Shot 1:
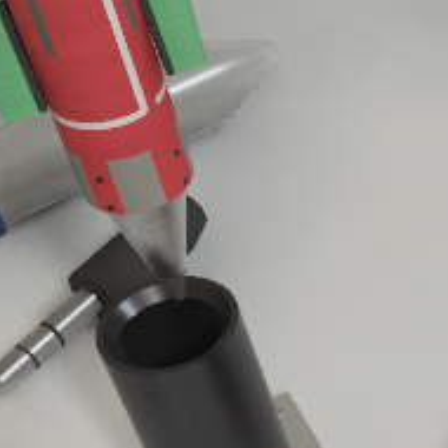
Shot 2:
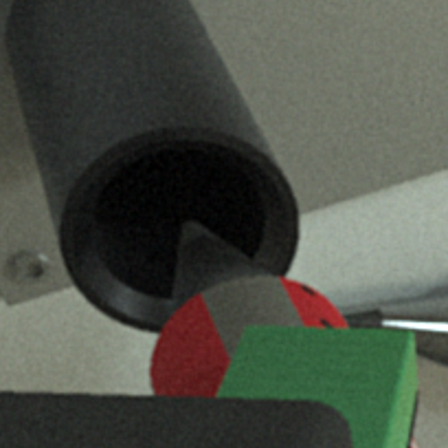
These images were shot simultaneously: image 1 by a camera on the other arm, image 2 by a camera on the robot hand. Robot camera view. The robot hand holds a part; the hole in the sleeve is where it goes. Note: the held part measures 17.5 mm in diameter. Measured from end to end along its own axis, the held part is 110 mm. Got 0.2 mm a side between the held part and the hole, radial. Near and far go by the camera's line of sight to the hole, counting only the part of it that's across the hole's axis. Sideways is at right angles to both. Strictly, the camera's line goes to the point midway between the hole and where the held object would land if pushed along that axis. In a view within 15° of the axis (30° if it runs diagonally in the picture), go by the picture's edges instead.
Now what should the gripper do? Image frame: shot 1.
Move the part 3.7 mm left. Then guide it straight in.
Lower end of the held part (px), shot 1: (179, 296)
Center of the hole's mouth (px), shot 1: (167, 324)
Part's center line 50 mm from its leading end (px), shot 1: (88, 41)
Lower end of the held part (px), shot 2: (191, 229)
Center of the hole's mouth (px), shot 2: (184, 236)
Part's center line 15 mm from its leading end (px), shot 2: (226, 306)
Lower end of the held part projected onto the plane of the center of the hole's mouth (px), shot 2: (181, 205)
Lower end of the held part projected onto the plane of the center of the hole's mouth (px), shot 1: (188, 318)
